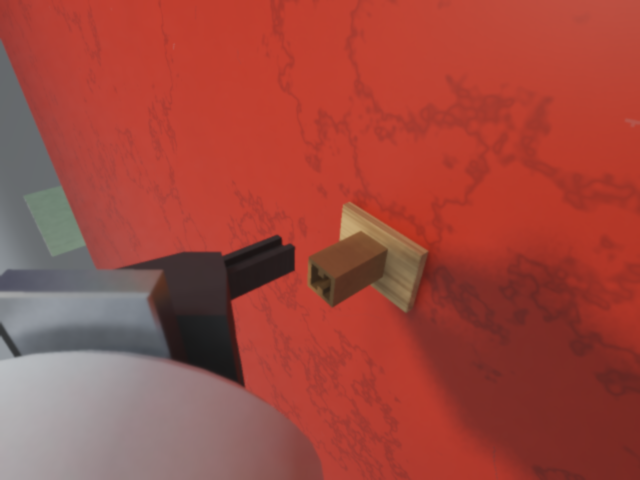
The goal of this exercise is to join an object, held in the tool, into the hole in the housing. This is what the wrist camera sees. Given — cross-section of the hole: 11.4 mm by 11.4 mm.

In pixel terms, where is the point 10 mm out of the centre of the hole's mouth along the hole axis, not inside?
(299, 293)

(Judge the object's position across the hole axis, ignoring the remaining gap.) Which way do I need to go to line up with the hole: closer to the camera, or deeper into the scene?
Deeper into the scene.

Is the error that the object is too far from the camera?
No

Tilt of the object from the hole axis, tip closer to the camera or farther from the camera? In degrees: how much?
3° farther

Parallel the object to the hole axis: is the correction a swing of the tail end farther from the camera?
yes

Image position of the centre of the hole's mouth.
(320, 282)

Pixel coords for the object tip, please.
(286, 252)

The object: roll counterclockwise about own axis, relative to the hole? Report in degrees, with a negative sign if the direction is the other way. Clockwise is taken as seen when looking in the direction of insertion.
5

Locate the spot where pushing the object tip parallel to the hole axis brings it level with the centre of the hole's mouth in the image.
(311, 240)

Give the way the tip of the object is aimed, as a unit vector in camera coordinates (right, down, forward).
[0.75, -0.33, 0.57]

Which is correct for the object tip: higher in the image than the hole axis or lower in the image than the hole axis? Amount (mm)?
15.4 mm higher

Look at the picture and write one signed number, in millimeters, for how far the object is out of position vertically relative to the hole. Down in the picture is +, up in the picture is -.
-15.4 mm

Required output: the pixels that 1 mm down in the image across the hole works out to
2.6

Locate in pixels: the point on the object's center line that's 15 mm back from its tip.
(249, 268)

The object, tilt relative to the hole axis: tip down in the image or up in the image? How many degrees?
1° down
